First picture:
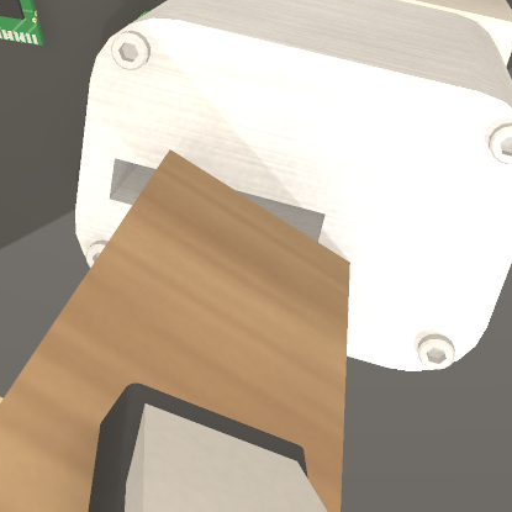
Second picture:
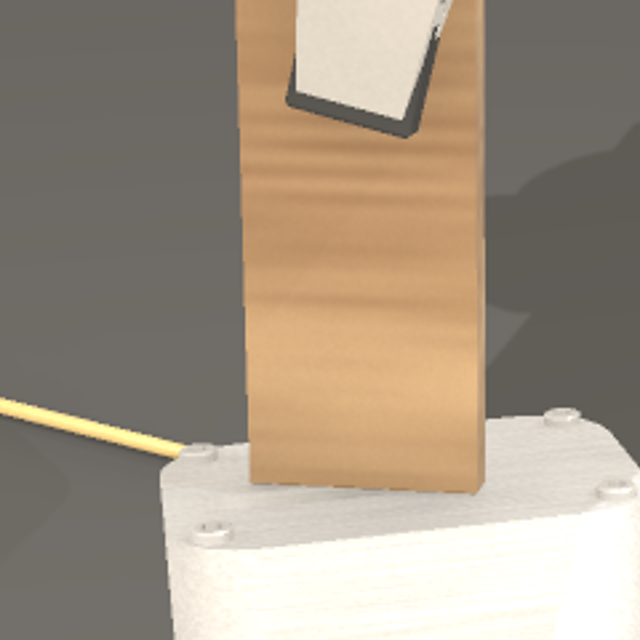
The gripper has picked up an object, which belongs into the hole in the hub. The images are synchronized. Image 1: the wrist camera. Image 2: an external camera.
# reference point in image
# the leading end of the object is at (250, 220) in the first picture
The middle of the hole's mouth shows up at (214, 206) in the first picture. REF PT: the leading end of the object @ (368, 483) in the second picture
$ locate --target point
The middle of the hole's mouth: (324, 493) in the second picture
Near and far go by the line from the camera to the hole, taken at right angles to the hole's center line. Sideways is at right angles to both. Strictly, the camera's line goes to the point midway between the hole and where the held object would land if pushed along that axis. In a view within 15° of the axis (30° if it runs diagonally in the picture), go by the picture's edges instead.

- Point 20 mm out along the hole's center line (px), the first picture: (174, 278)
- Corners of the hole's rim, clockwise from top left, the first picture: (114, 158), (325, 214), (314, 255), (109, 199)
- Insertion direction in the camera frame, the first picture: [0.21, -0.35, 0.91]
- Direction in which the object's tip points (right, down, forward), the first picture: [0.16, -0.35, 0.92]
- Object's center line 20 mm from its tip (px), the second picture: (365, 333)
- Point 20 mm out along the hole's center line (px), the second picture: (314, 344)
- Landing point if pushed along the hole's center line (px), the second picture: (368, 489)
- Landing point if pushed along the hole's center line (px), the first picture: (251, 217)
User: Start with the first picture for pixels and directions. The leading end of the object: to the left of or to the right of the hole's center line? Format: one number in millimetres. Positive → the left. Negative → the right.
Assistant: -5.6
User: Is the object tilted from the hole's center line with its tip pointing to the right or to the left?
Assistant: Left
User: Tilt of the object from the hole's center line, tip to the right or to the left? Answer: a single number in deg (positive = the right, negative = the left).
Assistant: -3
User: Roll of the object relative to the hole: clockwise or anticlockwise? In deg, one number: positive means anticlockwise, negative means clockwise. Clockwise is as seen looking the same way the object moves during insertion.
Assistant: -21
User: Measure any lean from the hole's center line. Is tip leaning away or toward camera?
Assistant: away
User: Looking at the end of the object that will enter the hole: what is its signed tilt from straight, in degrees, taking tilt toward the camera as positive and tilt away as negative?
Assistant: -2°
